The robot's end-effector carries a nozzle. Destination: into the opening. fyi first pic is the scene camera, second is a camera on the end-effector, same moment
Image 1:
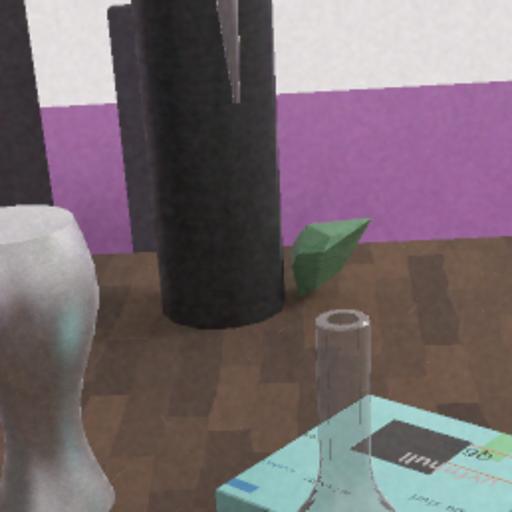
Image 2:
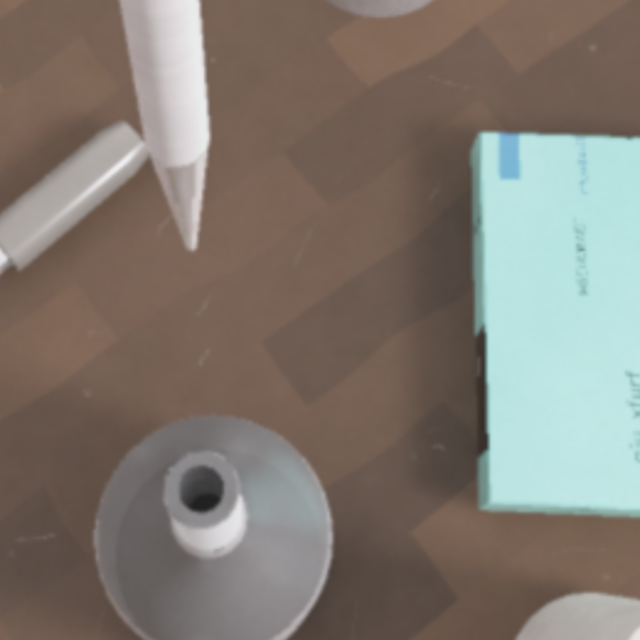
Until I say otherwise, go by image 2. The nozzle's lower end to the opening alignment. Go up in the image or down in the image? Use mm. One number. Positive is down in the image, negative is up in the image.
24.7
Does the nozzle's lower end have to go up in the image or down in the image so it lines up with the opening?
down
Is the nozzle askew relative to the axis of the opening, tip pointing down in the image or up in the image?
down
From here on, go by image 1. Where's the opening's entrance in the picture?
(342, 318)
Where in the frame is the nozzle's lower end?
(236, 103)
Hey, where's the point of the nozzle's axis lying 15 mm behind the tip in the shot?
(229, 24)
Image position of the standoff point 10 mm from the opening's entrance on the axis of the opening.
(341, 273)
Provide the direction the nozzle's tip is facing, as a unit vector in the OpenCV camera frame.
[0.11, 0.88, 0.46]
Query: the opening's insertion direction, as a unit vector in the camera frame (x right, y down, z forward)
[0.07, 0.87, 0.49]
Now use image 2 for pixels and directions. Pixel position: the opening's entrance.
(201, 489)
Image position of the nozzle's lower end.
(190, 245)
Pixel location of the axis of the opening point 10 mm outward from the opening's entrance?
(198, 479)
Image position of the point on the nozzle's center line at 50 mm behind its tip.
(168, 72)
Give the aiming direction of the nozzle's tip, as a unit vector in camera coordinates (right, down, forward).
[0.02, 0.42, 0.91]
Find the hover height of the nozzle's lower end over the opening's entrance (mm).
42.1 mm
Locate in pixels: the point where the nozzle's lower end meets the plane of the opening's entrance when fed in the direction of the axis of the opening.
(201, 323)
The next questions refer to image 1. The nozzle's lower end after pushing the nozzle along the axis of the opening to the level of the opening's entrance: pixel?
(248, 298)
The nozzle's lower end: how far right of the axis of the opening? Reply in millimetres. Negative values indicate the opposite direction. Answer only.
-19.9
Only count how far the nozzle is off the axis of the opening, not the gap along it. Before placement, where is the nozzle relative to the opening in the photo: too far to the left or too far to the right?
It's too far to the left.
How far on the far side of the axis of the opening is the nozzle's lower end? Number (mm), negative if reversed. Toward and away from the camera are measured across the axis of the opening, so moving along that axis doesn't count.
14.7
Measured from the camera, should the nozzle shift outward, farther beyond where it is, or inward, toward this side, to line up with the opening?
Inward
